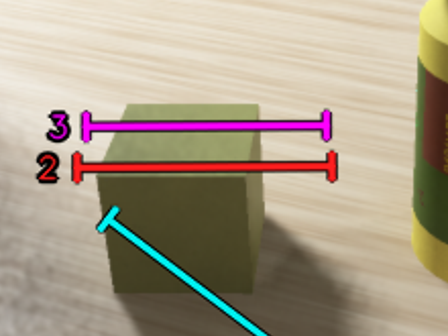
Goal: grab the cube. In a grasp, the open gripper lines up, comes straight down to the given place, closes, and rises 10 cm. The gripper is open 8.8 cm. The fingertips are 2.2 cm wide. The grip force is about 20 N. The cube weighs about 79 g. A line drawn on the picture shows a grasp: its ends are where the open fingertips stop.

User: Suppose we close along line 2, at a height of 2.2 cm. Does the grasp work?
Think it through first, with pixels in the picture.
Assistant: Open fingertips: (77, 167) and (332, 166)
Way in: clear.
The fingers overlap it by 2.3 cm from their tips.
Width at the pads: 4.4 cm
Once gripped, the pads press on it head-on.
Weight: about 79 g
Center of mass: (188, 196), 1.8 cm horizontally from the middle of where it's gripped
The pads can hold that.
Answer: Yes.
